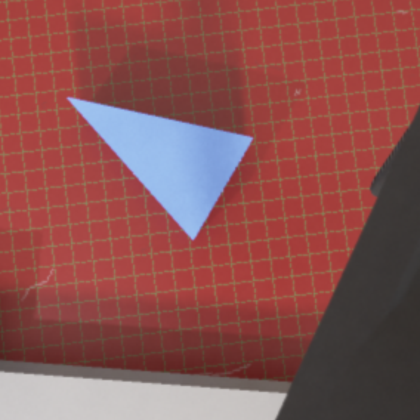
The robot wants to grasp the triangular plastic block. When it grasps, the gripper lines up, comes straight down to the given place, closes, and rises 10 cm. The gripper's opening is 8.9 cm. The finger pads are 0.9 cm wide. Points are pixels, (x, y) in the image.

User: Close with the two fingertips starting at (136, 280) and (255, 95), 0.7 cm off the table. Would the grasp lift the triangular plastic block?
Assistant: Yes.
